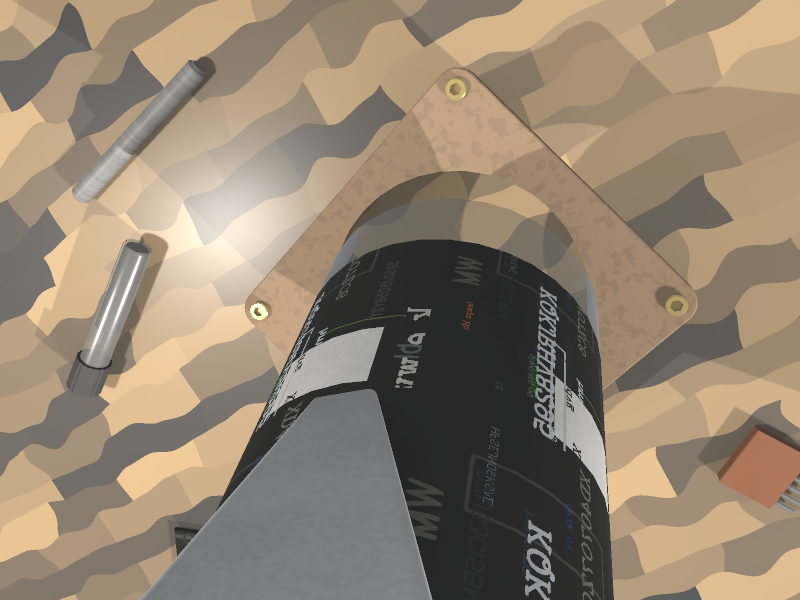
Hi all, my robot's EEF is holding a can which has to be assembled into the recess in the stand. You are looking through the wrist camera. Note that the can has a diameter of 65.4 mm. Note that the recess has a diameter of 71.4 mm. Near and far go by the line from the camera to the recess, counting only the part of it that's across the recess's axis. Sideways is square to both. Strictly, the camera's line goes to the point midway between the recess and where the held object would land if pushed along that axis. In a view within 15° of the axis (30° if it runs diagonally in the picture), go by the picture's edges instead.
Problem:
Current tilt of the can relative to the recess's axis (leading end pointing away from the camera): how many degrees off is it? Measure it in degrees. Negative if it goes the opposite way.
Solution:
-18
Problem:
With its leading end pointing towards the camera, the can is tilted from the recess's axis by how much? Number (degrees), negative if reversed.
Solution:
+18
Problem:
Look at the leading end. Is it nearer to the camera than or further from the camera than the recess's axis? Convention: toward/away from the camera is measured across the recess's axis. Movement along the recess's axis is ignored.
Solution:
nearer
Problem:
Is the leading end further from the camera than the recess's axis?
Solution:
no
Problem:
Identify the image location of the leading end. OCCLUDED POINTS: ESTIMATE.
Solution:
(458, 314)
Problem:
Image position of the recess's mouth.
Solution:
(456, 301)
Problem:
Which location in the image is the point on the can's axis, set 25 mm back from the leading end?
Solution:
(443, 384)
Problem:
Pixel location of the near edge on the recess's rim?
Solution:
(518, 186)
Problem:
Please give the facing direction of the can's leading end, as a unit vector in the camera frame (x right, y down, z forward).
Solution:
[0.19, -0.59, 0.78]
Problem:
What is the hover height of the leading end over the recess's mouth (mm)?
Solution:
23.9
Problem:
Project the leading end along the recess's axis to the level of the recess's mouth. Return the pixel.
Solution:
(471, 288)
